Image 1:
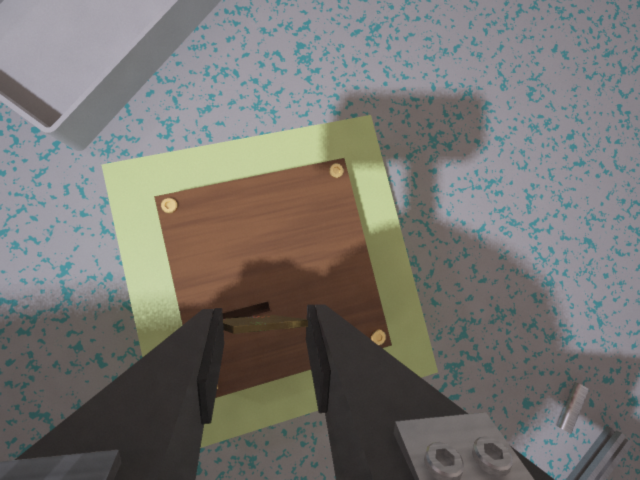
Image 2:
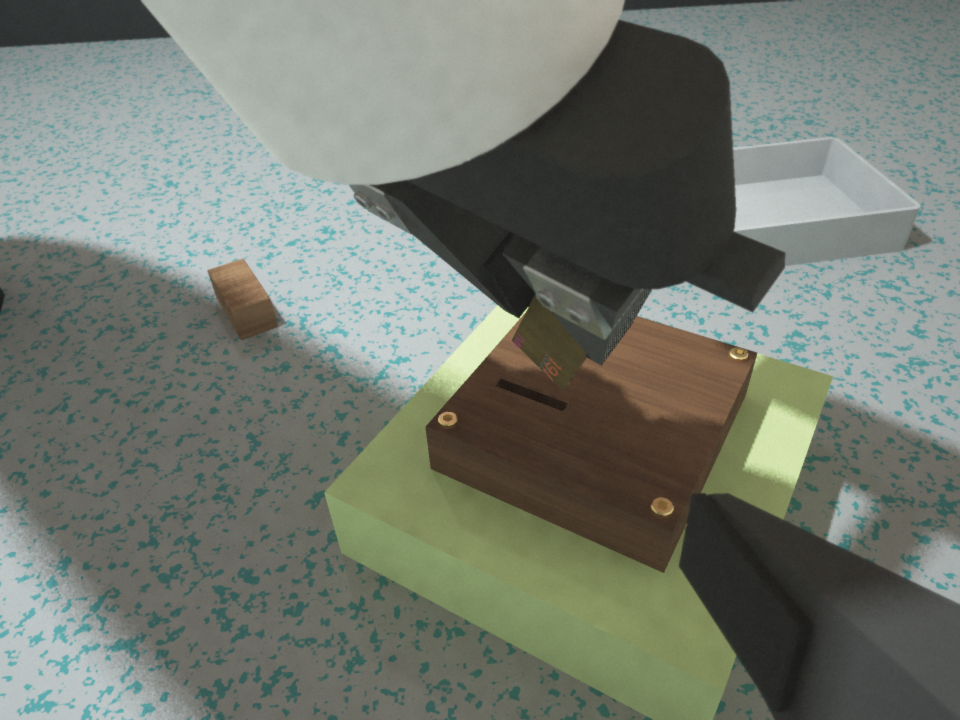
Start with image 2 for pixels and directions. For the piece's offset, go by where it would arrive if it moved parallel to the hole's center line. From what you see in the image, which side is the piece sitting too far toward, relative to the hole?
The right
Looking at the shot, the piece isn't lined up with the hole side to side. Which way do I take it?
Left
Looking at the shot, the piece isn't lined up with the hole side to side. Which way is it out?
Right
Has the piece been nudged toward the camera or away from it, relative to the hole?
Toward it
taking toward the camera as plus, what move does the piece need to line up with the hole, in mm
-2 mm
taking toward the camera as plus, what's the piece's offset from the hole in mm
+2 mm
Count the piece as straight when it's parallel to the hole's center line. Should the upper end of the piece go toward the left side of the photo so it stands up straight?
Yes
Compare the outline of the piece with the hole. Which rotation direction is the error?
Clockwise
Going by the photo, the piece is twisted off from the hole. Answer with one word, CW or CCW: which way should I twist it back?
CCW
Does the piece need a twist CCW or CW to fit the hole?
It needs a 13° twist CCW.
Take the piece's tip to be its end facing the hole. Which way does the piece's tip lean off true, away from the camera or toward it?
Away
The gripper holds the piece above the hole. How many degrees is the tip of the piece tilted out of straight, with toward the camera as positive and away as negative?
-11°
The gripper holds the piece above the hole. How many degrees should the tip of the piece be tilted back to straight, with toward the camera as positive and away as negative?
+11°
